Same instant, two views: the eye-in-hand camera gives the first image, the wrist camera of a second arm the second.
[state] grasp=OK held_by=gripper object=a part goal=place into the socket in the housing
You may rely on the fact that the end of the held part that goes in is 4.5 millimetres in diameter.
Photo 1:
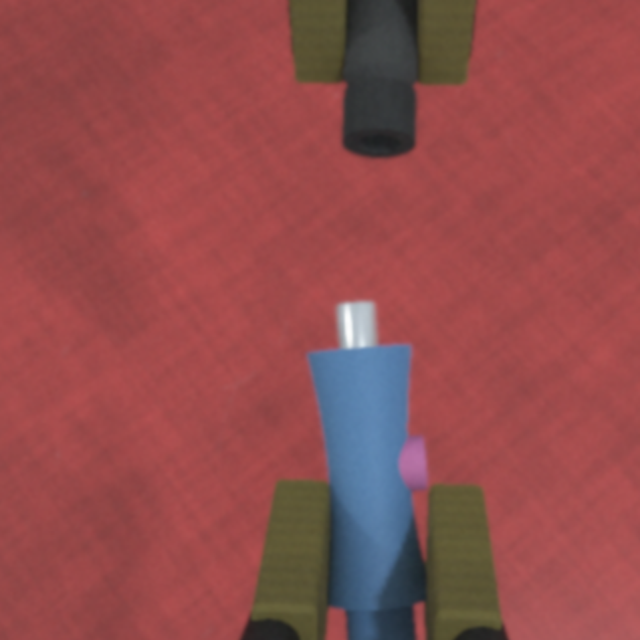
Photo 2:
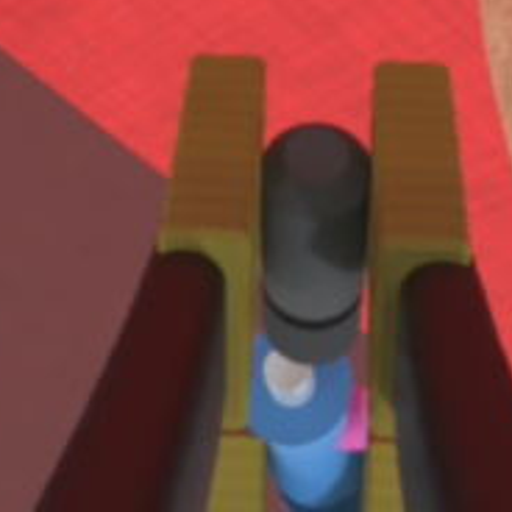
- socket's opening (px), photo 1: [378, 143]
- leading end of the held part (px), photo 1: [355, 304]
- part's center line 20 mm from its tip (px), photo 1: [369, 483]
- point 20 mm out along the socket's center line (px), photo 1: [374, 315]
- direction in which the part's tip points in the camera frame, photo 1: [-0.08, -0.99, 0.08]
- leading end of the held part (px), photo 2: [286, 368]
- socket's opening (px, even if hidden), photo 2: [311, 318]
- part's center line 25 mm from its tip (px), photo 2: [311, 433]
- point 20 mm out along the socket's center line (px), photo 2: [308, 421]
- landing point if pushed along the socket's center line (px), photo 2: [287, 274]
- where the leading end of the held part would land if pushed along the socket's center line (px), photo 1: [359, 157]

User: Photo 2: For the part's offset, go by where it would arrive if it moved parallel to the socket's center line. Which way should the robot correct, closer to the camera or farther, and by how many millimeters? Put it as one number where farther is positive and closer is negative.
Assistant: -4 mm

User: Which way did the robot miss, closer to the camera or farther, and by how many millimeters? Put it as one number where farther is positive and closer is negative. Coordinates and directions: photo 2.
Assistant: +4 mm

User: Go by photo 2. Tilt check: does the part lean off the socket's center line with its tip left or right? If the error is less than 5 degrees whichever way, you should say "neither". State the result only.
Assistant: left

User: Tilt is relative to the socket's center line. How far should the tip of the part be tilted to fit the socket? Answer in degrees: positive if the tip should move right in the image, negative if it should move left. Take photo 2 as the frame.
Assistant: +6.1°

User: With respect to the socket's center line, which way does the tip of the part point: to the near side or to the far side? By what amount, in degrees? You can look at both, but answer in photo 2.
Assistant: 10.3 degrees to the near side

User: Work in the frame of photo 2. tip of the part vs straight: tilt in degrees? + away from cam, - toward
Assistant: -10.3°

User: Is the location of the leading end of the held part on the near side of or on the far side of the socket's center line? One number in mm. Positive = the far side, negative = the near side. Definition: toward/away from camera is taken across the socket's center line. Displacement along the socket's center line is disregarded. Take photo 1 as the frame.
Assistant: 4

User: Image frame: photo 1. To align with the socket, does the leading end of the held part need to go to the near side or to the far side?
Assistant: near side
